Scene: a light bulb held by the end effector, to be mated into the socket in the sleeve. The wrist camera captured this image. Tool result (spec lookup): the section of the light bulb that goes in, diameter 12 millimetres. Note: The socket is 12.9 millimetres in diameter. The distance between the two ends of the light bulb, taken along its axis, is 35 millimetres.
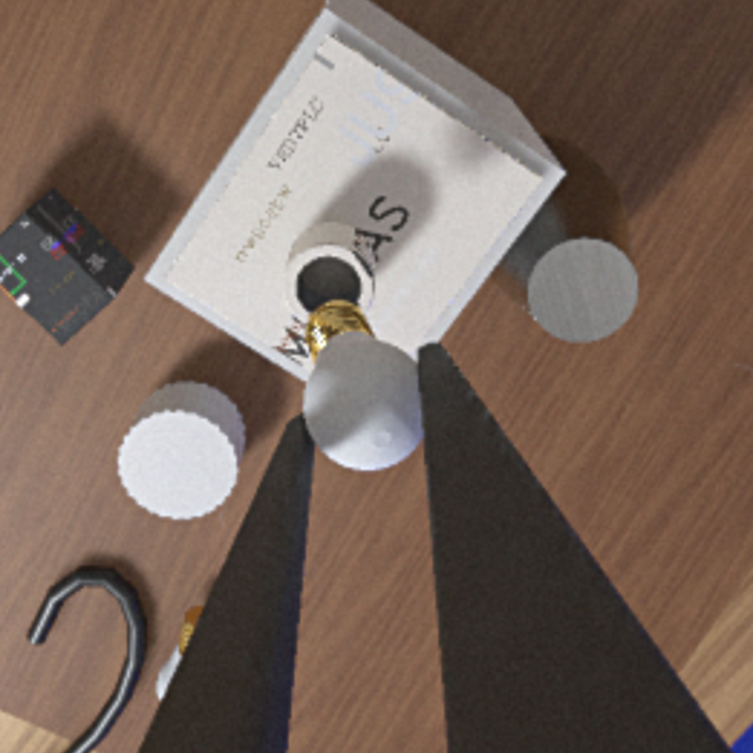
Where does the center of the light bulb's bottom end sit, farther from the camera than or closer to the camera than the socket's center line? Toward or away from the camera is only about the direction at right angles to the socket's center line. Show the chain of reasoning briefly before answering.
Leading end at (335, 328), socket at (328, 287)
Gap along the axis ≈ 13.1 mm
Pushed straight in, it lands at (338, 302)
Its miss has a component of 13.7 px farther from the camera
Scale that way ≈ 4.89 px/mm
Offset = 13.7 / 4.89 = 2.8 mm
Final answer: farther
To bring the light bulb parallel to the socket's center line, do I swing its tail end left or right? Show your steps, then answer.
Leading end at (335, 328)
30 mm back along its center line: (374, 421)
If it were straight, that would be at (328, 405)
The difference has a component of 47.7 px right
At about 6.52 px/mm, that's 47.7 / 6.52 = 7.3 mm
Its tail end leans asin(7.3 / 30) = 14° that way, so its leading end points left
Final answer: left
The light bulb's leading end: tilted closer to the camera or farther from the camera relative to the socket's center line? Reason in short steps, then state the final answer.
Leading end at (335, 328)
30 mm back along its center line: (374, 421)
If it were straight, that would be at (328, 405)
The difference has a component of 14.1 px farther from the camera
At about 5.97 px/mm, that's 14.1 / 5.97 = 2.4 mm
Its tail end leans asin(2.4 / 30) = 5° that way, so its leading end points closer to the camera
Final answer: closer
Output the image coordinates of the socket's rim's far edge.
(325, 319)
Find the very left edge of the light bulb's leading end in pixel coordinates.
(304, 329)
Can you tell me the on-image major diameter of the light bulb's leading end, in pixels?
64 px
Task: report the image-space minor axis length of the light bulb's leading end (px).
55 px
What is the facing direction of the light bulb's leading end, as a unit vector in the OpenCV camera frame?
[-0.21, -0.33, 0.92]
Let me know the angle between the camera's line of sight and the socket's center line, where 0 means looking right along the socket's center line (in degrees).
21°
